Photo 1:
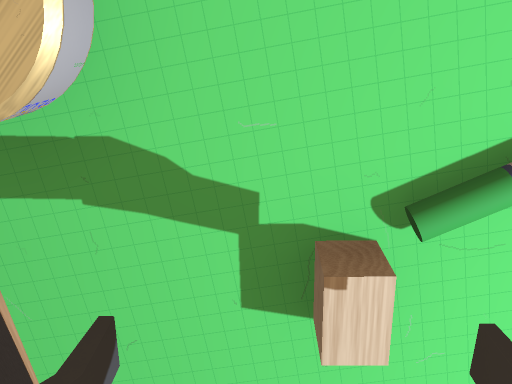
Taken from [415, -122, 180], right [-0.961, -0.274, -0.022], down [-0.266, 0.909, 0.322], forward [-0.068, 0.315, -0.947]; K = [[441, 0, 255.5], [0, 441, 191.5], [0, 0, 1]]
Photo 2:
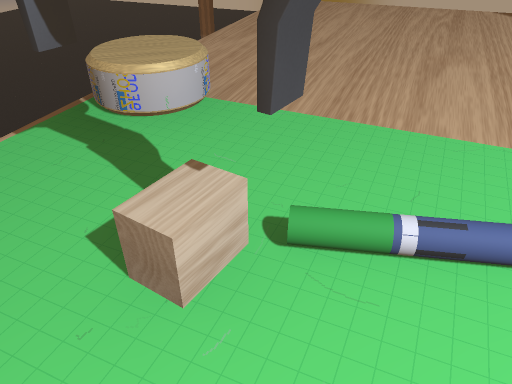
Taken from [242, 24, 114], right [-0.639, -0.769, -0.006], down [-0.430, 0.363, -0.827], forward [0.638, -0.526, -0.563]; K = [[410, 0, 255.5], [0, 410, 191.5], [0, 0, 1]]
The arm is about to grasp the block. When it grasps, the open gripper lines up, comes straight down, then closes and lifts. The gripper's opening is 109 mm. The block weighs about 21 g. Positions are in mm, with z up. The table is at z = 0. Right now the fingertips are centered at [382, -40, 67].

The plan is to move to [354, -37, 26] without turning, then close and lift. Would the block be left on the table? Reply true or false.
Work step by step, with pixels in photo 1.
Open fingertips: [217, 299] and [490, 304]
Their height above the table: 26 mm
Way in: clear.
The fingers overlap it by 6 mm from their tips.
Width at the pads: 27 mm
Once gripped, the pads press on it head-on.
Weight: about 21 g
Center of mass: [350, 300], 5 mm horizontally from the middle of where it's gripped
The pads can hold that.
Answer: false
